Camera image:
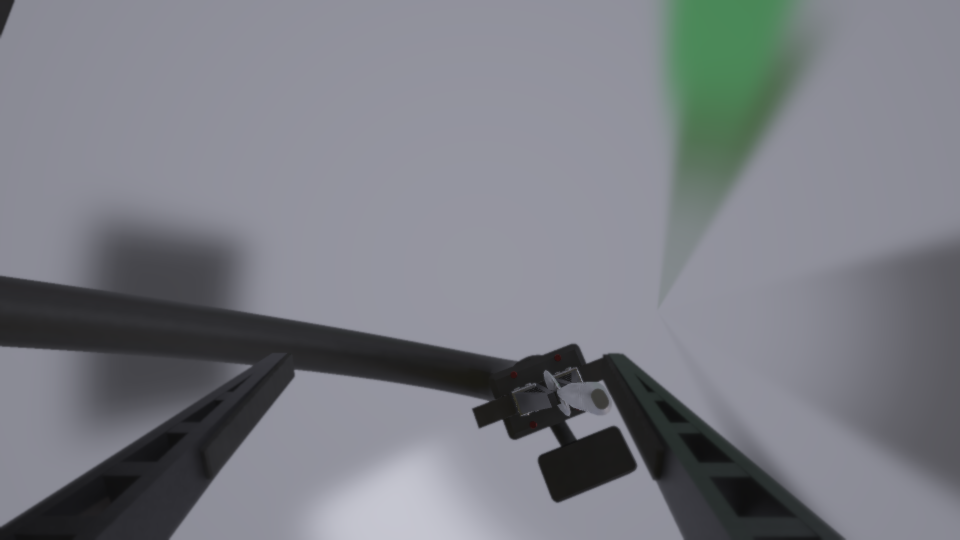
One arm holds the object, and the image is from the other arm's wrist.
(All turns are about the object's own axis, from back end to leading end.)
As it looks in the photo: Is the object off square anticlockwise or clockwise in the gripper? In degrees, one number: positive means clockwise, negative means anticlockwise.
-5.7

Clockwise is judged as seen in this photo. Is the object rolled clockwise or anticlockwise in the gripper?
anticlockwise
